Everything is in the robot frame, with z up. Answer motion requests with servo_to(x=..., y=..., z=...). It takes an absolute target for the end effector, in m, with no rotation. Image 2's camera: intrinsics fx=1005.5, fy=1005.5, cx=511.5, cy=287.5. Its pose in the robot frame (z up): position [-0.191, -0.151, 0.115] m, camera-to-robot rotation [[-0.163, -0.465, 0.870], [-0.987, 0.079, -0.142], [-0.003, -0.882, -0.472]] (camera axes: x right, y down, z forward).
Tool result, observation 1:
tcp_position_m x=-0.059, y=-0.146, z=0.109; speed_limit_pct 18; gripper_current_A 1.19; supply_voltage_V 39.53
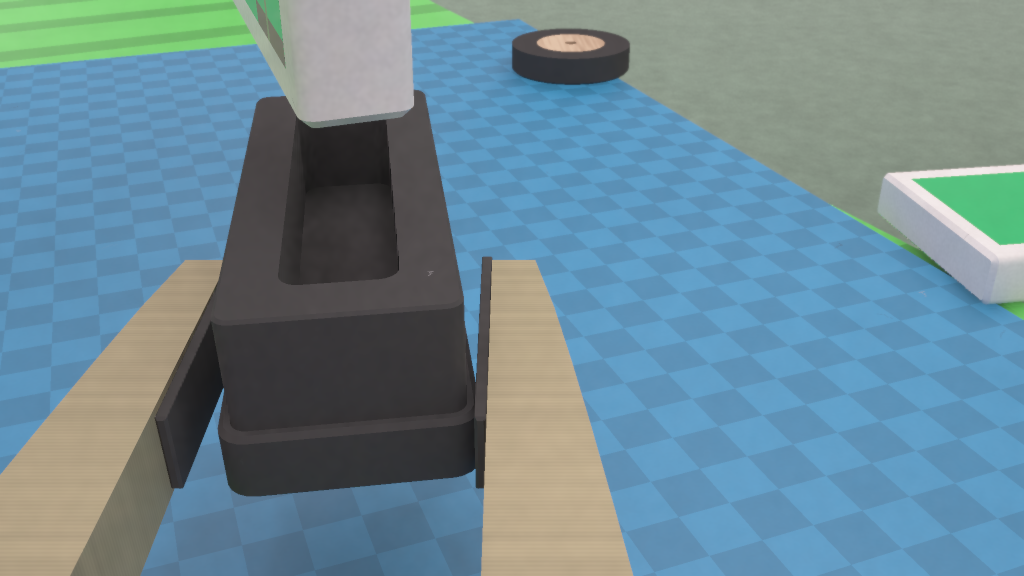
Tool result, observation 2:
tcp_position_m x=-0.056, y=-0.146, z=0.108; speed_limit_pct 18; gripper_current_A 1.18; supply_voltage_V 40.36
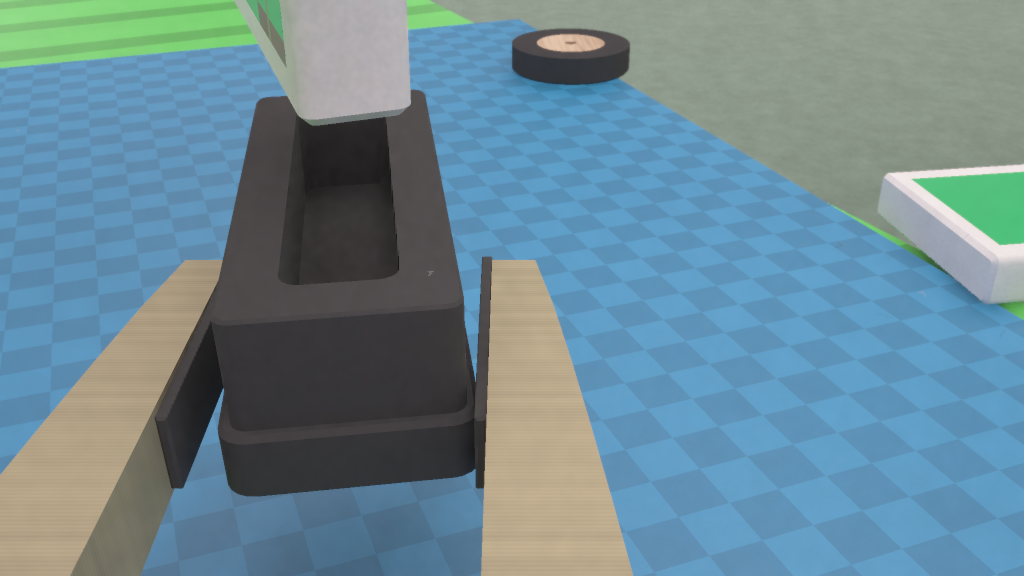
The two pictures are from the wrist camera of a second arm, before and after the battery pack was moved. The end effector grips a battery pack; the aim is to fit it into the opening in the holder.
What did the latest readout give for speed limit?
18%

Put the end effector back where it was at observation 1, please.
servo_to(x=-0.059, y=-0.146, z=0.109)
